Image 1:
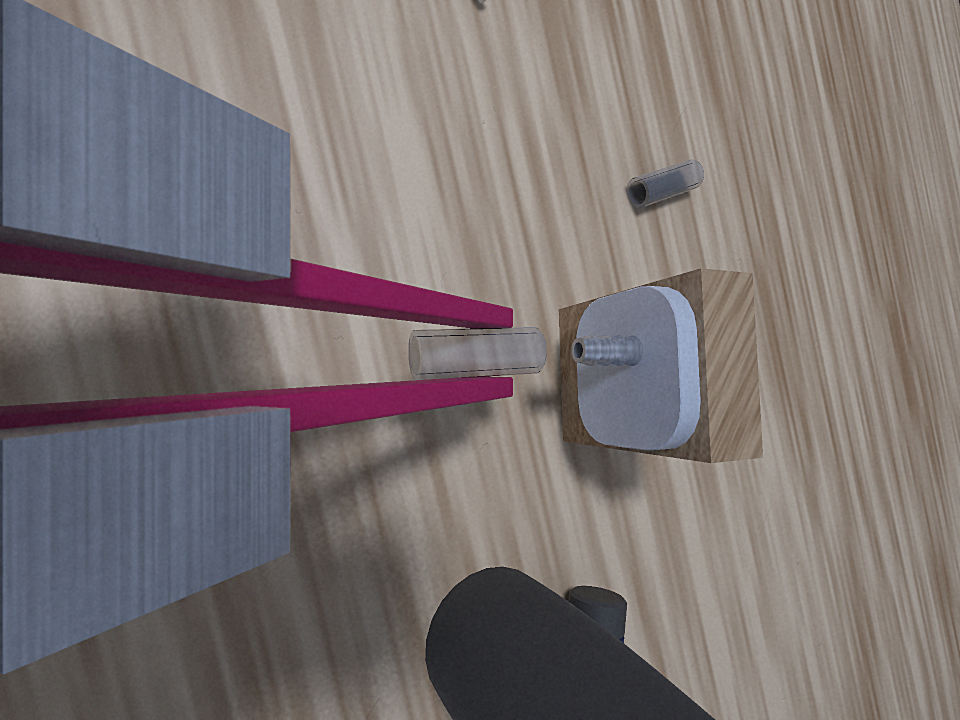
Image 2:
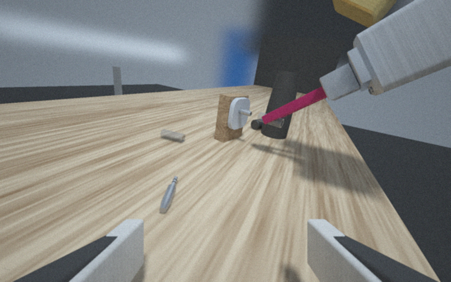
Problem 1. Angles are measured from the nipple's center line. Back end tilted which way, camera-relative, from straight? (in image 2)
Away from the camera.
